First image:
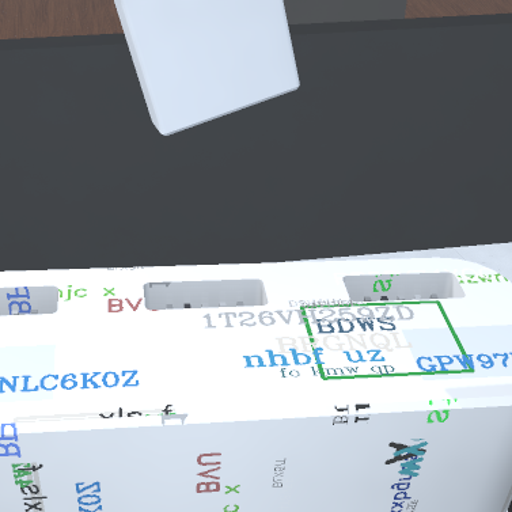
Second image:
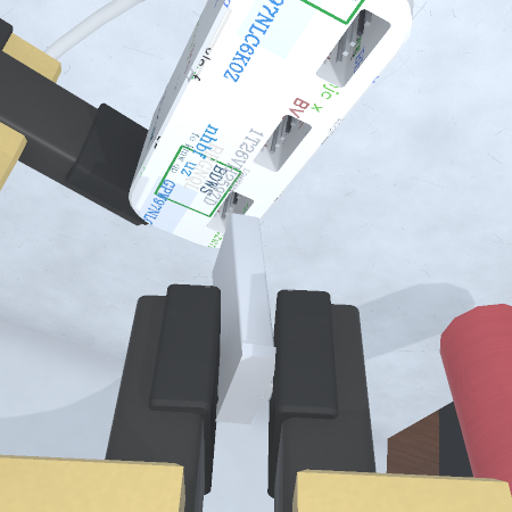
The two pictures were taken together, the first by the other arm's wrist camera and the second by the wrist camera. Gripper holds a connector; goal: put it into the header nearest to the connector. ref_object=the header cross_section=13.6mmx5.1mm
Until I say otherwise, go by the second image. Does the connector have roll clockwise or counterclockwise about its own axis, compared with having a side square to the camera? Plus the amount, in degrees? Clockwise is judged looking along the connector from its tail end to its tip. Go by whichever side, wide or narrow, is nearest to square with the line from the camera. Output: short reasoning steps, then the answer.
Across its tip, its midline runs from [220, 243] to [248, 247]
Square to the camera, that would run from [220, 246] to [249, 244]
So it's rolled about 18° clockwise
So: 18 degrees clockwise
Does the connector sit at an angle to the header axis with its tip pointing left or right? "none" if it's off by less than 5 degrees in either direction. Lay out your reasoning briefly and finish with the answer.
Tip at [234, 245]
20 mm back along its center line: [242, 341]
If it were straight, that would be at [211, 356]
The difference has a component of 27.6 px right
At about 7.07 px/mm, that's 27.6 / 7.07 = 3.9 mm
Its tail end leans asin(3.9 / 20) = 11° that way, so its tip points left
So: Left
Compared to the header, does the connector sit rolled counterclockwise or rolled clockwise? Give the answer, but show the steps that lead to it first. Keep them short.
Across its tip, its midline runs from [220, 243] to [248, 247]
Matched to the header, that would run from [221, 241] to [247, 249]
So it's rolled about 10° counterclockwise
So: Counterclockwise
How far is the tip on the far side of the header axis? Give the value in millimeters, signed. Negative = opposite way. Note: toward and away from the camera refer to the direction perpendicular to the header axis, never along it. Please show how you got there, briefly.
The second image: tip at [234, 245], header at [281, 144]
The first image: tip at [225, 106], header at [205, 293]
Let g be the gap along the axis, d the offset away from the second image's camera, and s the offset to the right in the second image
s ≈ -4.4 mm
In the second image it looks 16.4 mm out along the axis: 0.71 g + 0.7 d + 0.02 s = 16.4
In the first image it looks 1.4 mm across the axis (right is positive): 0.91 d - 0.42 s = 1.4
Solving: g = 23.7 mm, d = -0.5 mm
So: -0.5
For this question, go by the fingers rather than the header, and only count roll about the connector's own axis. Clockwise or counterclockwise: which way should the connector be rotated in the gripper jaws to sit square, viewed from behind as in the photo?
Counterclockwise
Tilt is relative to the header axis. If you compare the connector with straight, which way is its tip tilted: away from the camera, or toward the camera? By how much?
Away from the camera, 13 degrees
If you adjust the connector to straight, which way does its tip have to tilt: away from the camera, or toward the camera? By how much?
Toward the camera, 13 degrees
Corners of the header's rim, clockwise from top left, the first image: [143, 282], [262, 278], [269, 305], [145, 310]
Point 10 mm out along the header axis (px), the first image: [207, 215]
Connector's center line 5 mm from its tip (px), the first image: [211, 49]
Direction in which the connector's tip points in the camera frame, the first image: [0.24, 0.76, 0.60]
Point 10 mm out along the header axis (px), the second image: [273, 188]
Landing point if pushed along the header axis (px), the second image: [257, 137]
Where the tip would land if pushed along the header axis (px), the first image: [217, 317]
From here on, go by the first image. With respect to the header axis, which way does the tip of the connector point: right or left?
Right
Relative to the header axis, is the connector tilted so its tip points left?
No
